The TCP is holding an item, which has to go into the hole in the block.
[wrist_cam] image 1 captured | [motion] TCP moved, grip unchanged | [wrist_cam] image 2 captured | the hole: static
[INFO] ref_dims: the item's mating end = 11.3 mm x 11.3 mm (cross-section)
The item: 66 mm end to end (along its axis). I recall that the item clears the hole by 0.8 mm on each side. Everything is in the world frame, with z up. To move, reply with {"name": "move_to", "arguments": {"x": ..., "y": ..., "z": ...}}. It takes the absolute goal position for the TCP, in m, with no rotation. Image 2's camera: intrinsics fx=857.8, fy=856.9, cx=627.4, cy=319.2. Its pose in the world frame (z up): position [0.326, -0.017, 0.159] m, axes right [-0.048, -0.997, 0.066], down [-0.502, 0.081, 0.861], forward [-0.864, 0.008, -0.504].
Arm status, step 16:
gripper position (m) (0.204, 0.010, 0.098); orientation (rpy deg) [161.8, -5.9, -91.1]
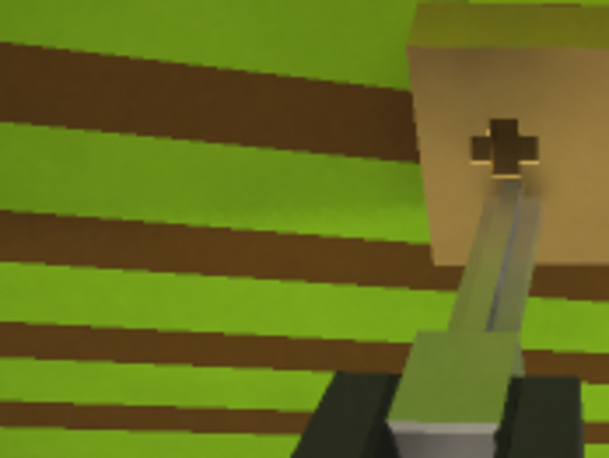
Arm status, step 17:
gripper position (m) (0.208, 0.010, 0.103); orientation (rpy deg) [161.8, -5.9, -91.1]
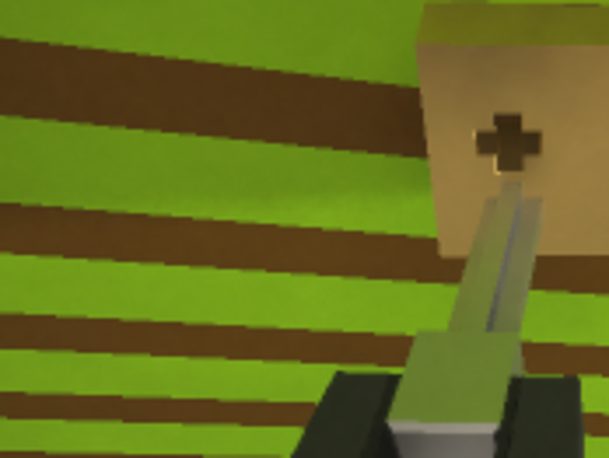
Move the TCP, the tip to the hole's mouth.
{"name": "move_to", "arguments": {"x": 0.214, "y": 0.011, "z": 0.092}}
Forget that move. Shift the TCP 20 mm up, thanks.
{"name": "move_to", "arguments": {"x": 0.208, "y": 0.010, "z": 0.123}}
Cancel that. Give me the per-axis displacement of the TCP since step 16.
(0.004, 0.000, 0.005)
